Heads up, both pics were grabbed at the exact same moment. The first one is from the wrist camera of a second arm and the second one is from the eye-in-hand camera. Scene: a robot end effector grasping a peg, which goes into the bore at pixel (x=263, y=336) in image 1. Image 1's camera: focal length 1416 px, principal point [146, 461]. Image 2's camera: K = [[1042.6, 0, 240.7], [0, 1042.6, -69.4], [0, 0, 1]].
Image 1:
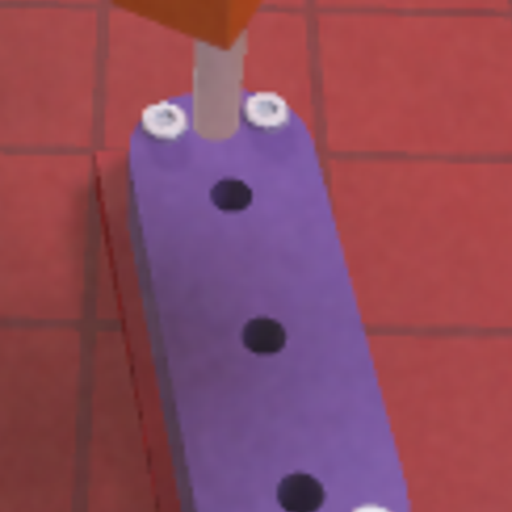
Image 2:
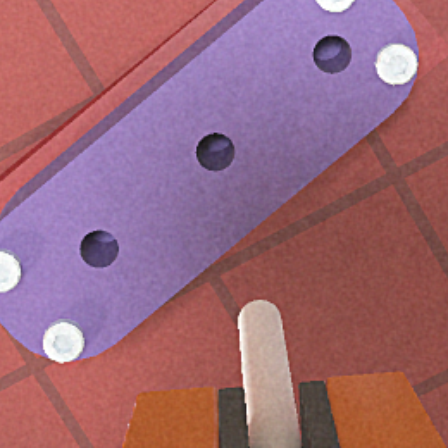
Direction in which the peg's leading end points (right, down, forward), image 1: [0.00, 0.49, 0.87]
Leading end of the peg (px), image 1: [215, 123]
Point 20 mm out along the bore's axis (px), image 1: [282, 237]
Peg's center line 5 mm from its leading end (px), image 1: [217, 87]
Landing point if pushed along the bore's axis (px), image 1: [193, 333]

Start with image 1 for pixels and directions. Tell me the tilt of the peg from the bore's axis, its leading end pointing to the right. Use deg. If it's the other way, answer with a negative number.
2
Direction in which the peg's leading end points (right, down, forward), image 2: [-0.04, -0.11, 0.99]
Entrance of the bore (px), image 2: [215, 152]
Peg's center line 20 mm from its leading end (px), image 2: [272, 427]

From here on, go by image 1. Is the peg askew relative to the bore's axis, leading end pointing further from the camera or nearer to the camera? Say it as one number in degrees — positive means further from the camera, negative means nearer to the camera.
-1

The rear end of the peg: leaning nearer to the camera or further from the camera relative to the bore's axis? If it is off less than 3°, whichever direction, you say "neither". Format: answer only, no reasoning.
neither
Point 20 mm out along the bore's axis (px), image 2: [217, 198]
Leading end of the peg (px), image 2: [259, 320]
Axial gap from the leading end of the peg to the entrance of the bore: 38.0 mm
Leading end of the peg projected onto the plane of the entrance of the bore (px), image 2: [245, 202]

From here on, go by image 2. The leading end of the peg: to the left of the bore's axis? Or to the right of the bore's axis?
Right

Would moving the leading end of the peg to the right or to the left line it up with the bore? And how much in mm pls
Left, 3.7 mm

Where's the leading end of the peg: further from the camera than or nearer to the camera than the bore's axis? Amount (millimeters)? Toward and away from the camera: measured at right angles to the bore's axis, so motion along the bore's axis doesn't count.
Further, 7.9 mm

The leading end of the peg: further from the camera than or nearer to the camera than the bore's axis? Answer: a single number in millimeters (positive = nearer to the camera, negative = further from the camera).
-7.9
